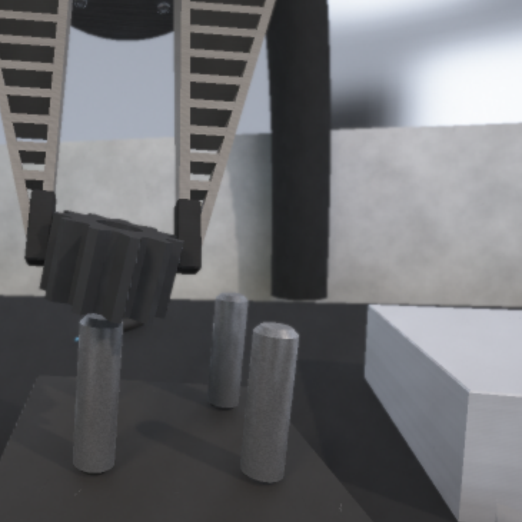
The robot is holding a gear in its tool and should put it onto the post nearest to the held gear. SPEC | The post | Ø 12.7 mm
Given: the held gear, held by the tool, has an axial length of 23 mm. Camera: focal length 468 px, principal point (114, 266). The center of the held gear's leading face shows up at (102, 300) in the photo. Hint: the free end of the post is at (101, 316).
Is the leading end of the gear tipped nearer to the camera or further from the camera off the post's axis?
Further
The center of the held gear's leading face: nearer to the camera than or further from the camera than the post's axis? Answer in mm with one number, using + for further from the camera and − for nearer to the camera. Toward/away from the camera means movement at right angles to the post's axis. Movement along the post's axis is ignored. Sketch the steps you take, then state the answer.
Leading end at (102, 300), post at (101, 316)
Gap along the axis ≈ 4.3 mm
Pushed straight on, it lands at (102, 314)
Its miss has a component of 1.6 px further from the camera
Scale that way ≈ 0.78 px/mm
Offset = 1.6 / 0.78 = 2.1 mm
Answer: +2.1
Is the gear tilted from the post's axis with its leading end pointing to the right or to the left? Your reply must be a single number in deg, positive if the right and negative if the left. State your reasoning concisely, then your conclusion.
Leading end at (102, 300)
20 mm back along its center line: (117, 234)
If it were straight, that would be at (106, 232)
The difference has a component of 10.9 px to the right
At about 3.48 px/mm, that's 10.9 / 3.48 = 3.1 mm
Its tail end leans asin(3.1 / 20) = 9° that way, so its leading end points to the left
Answer: -9
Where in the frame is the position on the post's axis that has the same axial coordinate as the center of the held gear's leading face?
(102, 301)
